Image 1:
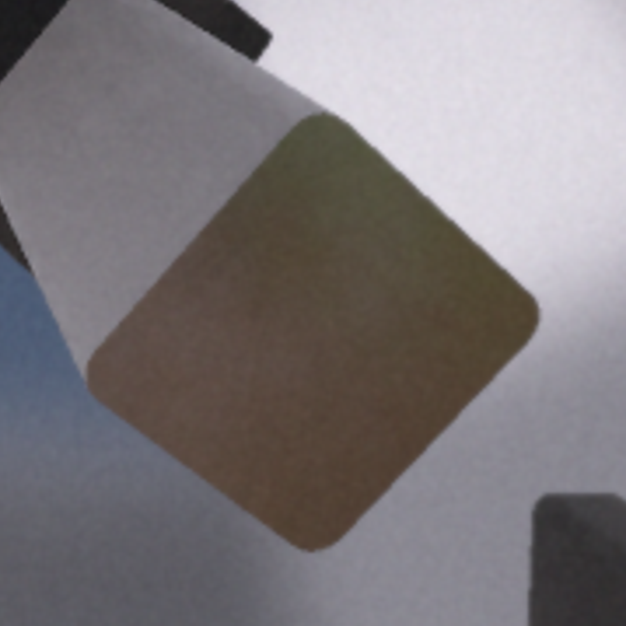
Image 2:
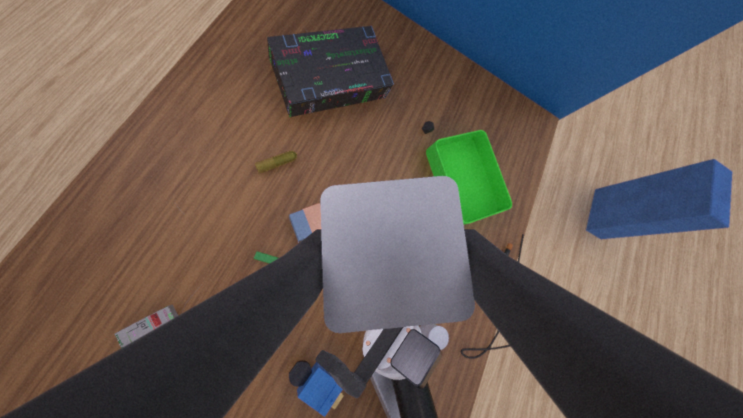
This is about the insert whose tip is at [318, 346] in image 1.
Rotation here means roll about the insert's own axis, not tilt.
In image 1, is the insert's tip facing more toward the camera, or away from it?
toward
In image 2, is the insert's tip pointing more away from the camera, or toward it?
away
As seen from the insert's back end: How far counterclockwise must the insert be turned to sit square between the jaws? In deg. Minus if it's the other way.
-5
